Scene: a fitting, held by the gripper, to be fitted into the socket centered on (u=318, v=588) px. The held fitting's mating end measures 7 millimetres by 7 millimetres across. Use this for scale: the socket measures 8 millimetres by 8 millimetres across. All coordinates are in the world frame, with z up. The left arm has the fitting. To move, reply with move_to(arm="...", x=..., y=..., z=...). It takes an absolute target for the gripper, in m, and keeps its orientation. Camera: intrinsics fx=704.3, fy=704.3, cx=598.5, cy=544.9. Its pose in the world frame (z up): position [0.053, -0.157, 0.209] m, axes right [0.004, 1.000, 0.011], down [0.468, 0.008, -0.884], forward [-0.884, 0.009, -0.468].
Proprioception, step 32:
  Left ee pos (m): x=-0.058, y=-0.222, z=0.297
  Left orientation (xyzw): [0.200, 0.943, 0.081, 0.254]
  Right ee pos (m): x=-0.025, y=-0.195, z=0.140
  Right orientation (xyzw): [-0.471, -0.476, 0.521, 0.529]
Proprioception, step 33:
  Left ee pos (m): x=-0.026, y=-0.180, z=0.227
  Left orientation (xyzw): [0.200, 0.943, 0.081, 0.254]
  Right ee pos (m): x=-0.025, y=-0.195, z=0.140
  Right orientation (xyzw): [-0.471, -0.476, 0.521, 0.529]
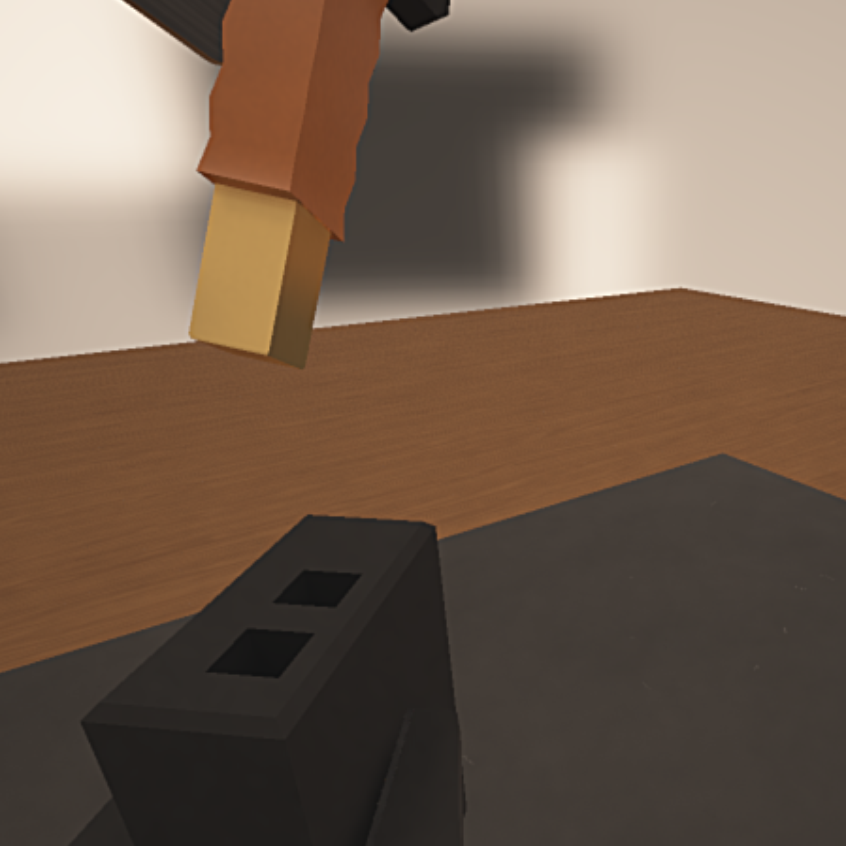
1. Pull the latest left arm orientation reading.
[0.200, 0.943, 0.081, 0.254]
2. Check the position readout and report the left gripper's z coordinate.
0.227 m
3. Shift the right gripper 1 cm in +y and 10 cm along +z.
move_to(arm="right", x=-0.025, y=-0.185, z=0.240)
